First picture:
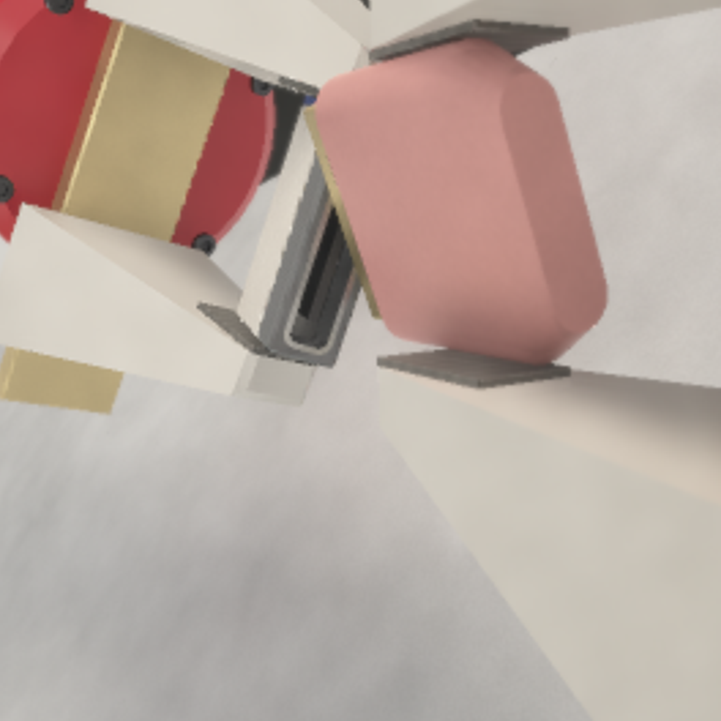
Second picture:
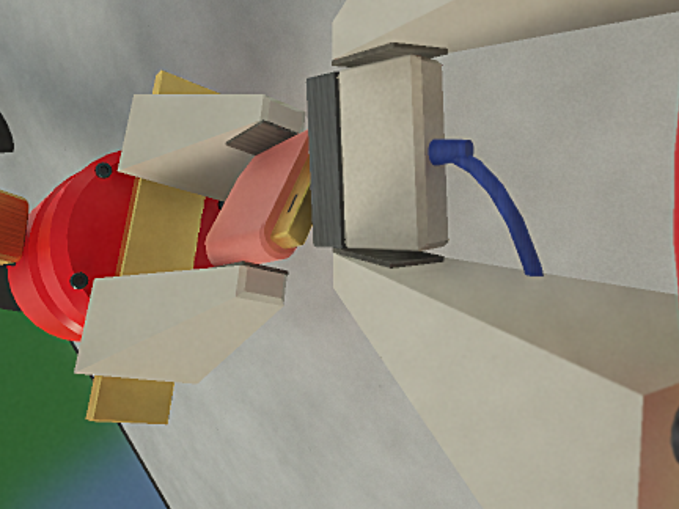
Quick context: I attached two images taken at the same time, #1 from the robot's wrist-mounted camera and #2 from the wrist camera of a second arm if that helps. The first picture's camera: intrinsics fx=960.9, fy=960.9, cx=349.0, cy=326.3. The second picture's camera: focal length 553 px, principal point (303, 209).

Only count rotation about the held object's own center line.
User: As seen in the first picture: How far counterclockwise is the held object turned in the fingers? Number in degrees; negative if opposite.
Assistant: 20
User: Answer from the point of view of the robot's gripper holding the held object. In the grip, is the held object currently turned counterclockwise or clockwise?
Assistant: Counterclockwise
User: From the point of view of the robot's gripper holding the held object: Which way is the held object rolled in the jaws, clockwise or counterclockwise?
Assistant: Counterclockwise
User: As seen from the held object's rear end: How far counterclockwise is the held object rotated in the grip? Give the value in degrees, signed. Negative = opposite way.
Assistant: 20
